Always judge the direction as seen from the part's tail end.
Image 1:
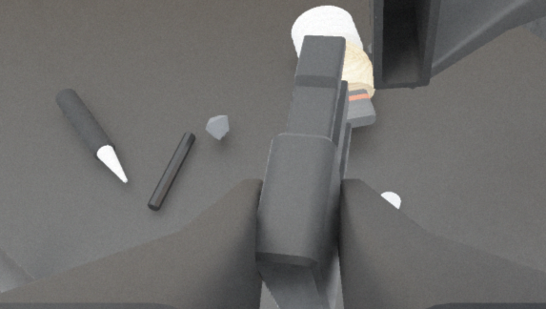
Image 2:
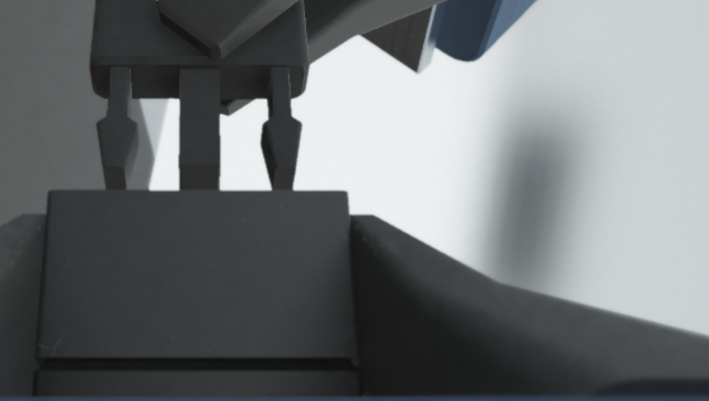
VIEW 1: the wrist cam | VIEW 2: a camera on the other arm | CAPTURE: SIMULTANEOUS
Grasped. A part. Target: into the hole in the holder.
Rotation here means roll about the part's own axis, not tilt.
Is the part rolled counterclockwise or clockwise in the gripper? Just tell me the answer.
counterclockwise
